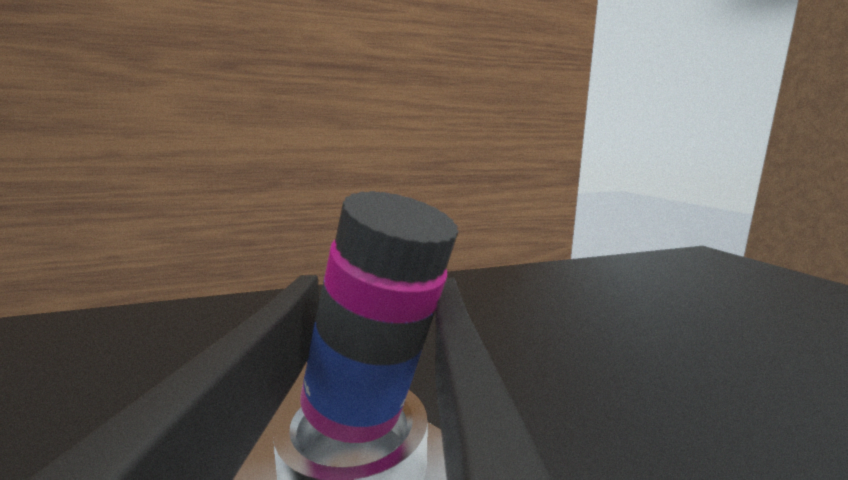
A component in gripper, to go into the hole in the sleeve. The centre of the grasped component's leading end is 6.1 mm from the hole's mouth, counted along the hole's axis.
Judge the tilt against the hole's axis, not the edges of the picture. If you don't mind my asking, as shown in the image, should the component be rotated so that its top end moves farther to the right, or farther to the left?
Its top end should move 13° farther to the left.
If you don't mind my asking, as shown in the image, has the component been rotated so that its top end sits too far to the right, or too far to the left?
Its top end sits 13° too far to the right.
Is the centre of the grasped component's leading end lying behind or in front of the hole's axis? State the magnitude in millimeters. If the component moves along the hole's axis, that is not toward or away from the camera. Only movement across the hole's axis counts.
0.8 mm behind
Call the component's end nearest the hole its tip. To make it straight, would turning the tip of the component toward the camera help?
Yes
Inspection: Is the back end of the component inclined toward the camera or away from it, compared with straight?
The back end is inclined 12° toward the camera.
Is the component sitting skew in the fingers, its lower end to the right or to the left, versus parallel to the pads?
Left
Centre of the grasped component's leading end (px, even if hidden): [351, 403]
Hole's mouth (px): [352, 420]
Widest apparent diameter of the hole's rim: 112 px
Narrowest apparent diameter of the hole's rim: 72 px
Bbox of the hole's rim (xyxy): [296, 387, 406, 461]
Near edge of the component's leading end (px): [350, 441]
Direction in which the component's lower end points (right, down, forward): [-0.26, 0.88, 0.39]
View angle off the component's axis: 44°
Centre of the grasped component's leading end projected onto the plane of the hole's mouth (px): [351, 418]
